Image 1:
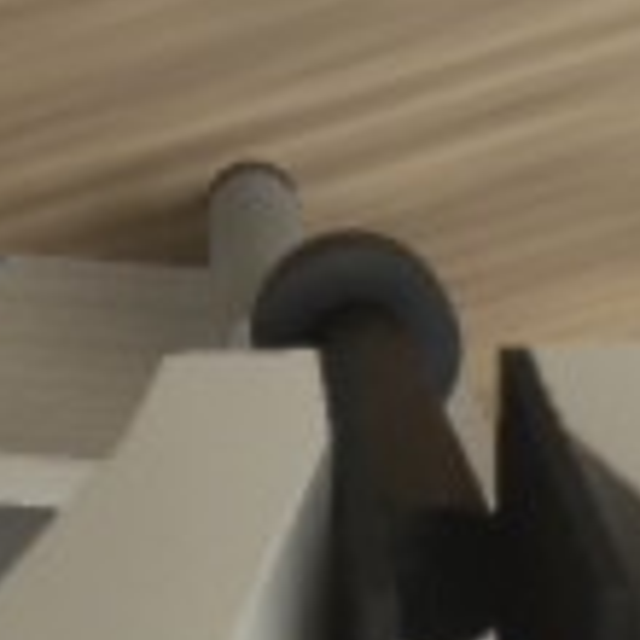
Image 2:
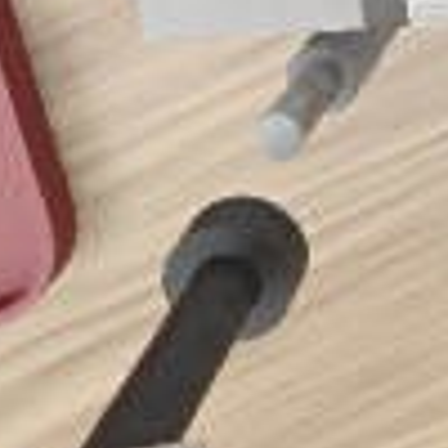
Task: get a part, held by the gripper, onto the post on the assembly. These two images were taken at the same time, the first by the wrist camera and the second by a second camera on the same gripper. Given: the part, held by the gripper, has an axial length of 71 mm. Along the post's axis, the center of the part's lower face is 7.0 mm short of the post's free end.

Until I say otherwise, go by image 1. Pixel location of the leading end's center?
[349, 327]
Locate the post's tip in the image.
[280, 452]
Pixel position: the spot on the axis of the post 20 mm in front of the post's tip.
[289, 525]
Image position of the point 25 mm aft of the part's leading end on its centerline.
[373, 394]
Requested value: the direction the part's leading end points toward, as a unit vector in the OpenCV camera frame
[0.00, -0.26, 0.96]
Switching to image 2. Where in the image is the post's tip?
[278, 137]
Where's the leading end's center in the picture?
[247, 251]
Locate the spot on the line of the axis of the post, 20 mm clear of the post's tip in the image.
[237, 191]
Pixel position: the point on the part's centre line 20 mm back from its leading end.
[203, 325]
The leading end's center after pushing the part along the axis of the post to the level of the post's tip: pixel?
[261, 230]
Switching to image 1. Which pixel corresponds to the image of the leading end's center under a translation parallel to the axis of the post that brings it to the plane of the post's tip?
[344, 307]
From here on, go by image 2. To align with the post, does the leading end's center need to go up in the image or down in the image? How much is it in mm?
Up, 13.4 mm
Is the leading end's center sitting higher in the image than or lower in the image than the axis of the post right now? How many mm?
Lower, 13.4 mm
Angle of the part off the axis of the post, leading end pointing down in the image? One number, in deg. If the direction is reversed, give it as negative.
-3
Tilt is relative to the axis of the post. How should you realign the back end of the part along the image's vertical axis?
Tilt it up
